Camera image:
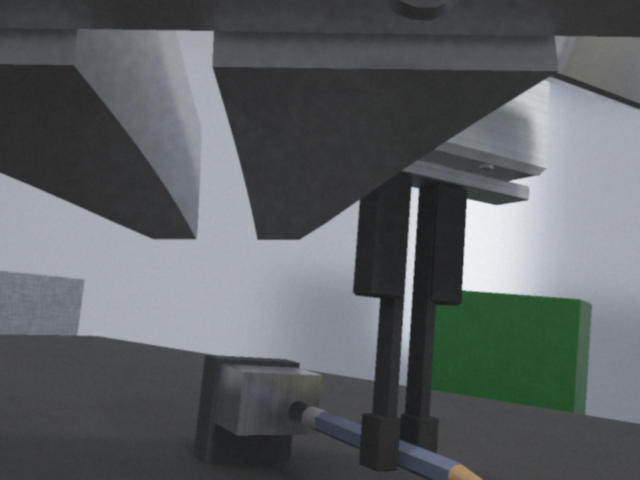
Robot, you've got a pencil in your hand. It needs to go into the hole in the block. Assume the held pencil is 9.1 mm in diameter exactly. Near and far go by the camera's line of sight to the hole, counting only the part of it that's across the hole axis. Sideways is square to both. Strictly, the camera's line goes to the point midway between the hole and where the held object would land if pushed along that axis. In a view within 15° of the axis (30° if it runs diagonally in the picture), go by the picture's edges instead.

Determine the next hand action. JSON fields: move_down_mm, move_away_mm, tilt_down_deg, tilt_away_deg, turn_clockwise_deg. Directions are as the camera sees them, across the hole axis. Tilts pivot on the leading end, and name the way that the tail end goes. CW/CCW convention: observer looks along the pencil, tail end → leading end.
{"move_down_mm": 0.0, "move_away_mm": 0.0, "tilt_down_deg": 0, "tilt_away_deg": 0, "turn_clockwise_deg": 0}
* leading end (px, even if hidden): [309, 416]
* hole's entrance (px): [298, 412]
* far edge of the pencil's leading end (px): [316, 419]
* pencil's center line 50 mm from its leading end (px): [374, 443]
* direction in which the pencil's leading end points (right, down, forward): [-0.49, 0.04, 0.87]
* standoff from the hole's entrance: 1.10 cm
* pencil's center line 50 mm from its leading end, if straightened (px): [374, 443]
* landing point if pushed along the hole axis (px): [298, 412]
